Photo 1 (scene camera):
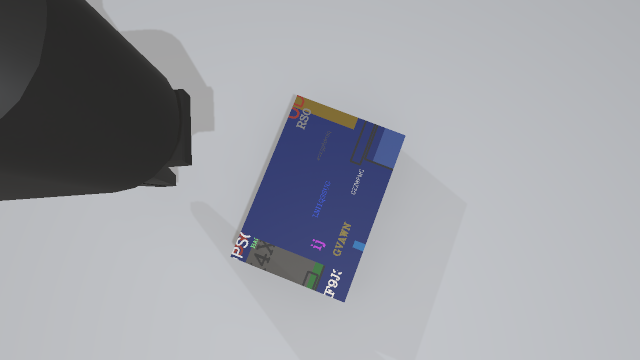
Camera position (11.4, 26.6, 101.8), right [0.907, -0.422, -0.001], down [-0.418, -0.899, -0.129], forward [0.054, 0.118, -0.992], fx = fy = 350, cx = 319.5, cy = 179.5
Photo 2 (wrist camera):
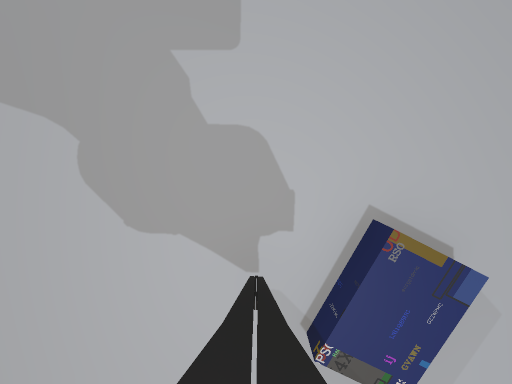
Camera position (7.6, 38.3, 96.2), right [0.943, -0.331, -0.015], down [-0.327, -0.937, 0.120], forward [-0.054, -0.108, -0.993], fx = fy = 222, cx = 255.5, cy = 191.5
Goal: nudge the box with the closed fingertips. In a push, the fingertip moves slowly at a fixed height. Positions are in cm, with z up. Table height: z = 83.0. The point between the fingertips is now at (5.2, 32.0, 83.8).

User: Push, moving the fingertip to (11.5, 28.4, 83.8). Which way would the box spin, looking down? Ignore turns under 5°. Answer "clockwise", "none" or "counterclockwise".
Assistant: none
